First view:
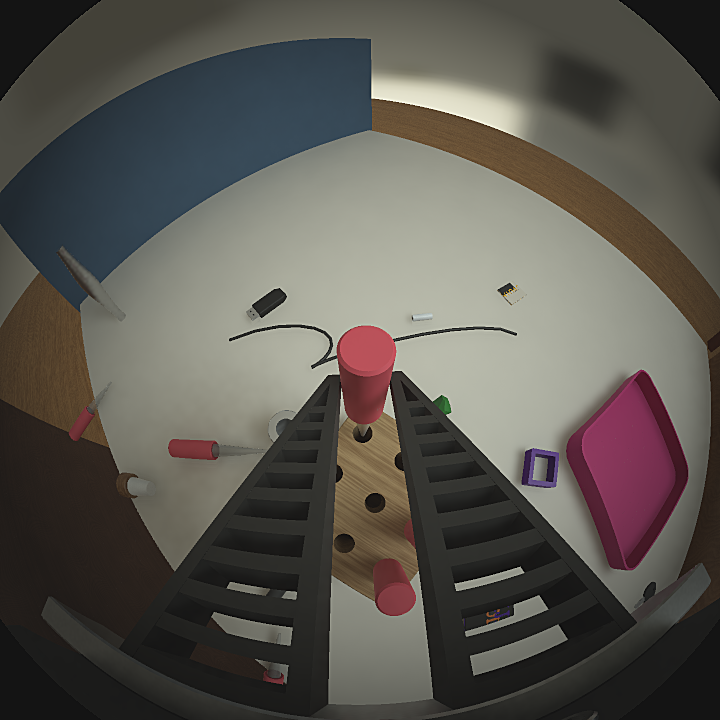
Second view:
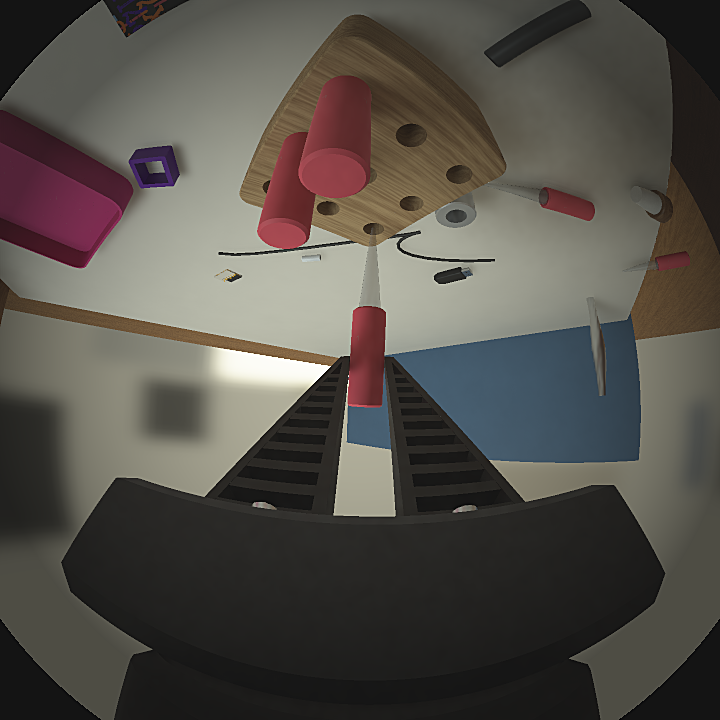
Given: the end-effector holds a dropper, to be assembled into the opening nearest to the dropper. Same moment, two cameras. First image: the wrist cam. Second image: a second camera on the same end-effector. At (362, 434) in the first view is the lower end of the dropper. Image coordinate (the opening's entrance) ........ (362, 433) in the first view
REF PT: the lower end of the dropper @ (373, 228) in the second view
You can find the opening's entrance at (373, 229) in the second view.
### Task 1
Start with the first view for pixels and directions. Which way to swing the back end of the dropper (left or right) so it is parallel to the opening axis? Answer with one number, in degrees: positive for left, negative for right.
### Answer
1
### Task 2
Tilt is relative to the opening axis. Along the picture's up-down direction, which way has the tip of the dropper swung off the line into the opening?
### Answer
Downward
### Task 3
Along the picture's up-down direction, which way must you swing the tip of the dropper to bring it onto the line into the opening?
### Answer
Upward
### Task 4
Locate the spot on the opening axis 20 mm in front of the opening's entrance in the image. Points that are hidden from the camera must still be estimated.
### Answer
(362, 425)
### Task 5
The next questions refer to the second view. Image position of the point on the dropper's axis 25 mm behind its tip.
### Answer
(371, 267)
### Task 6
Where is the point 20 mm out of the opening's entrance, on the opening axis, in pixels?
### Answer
(373, 258)
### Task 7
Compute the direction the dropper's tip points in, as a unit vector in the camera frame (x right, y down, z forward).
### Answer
[0.06, -0.99, 0.13]
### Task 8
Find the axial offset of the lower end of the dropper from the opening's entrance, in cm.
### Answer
0.02
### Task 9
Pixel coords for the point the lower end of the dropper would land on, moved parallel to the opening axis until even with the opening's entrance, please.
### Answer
(373, 228)
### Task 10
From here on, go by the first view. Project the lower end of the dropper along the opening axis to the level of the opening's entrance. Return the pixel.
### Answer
(362, 434)
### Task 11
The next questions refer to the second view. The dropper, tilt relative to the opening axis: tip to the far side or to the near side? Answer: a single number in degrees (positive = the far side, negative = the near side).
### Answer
-2
